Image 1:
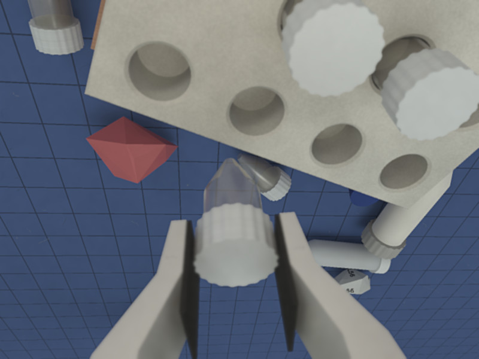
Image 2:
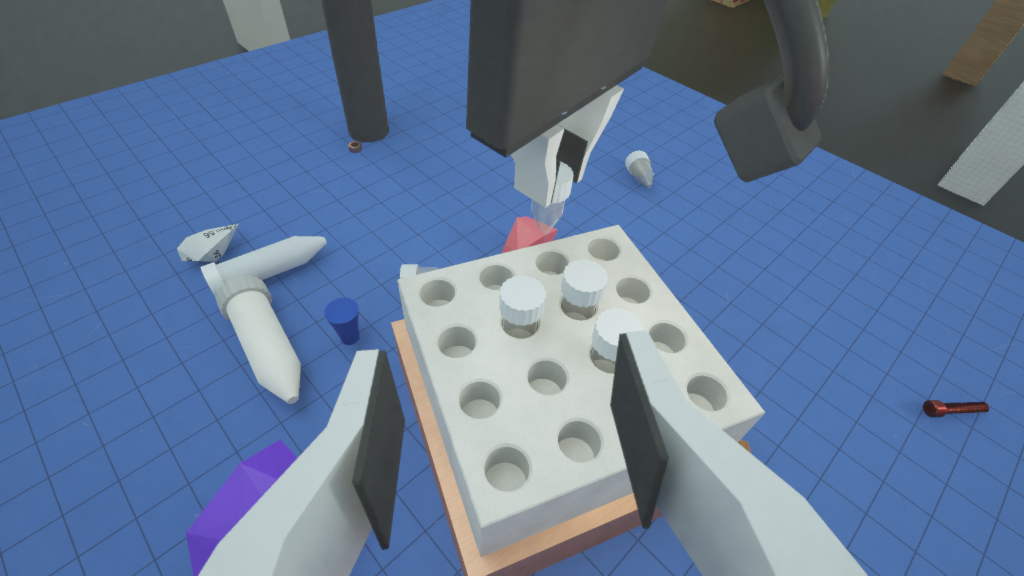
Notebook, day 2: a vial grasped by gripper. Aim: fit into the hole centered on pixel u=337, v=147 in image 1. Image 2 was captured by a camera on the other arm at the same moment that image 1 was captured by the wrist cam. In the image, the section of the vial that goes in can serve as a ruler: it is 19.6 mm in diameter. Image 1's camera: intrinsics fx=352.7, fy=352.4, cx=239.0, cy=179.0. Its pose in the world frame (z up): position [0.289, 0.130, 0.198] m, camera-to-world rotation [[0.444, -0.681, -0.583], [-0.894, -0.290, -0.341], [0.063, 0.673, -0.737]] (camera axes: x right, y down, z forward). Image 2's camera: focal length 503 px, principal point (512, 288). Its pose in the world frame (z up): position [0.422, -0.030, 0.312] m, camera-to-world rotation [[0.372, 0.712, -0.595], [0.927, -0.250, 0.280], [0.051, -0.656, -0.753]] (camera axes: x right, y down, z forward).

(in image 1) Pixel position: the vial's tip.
(230, 162)

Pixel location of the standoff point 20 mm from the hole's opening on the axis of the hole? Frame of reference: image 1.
(352, 180)

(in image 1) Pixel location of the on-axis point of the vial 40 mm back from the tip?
(235, 247)

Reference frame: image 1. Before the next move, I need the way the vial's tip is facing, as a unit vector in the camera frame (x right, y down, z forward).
[-0.06, -0.67, 0.74]

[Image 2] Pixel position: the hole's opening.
(496, 276)

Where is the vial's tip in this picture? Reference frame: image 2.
(544, 231)

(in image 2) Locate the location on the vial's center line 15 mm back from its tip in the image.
(546, 213)

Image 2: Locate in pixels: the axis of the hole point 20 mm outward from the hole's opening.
(497, 252)

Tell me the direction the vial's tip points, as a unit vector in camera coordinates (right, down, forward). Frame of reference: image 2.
[-0.05, 0.66, 0.75]

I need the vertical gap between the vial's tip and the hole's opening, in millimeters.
7.8 mm

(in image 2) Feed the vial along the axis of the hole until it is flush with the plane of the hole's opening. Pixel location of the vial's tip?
(542, 240)

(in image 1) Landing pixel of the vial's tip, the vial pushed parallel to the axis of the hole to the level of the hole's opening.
(229, 150)

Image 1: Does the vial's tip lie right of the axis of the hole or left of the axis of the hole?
left

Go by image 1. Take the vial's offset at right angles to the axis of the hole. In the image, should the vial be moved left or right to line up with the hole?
Right

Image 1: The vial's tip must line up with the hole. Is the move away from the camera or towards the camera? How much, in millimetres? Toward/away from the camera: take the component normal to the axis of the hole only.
away, 12.6 mm

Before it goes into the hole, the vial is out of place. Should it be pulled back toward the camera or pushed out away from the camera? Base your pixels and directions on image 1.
Pushed out

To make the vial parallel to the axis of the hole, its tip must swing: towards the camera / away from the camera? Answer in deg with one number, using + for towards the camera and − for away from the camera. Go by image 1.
0.1
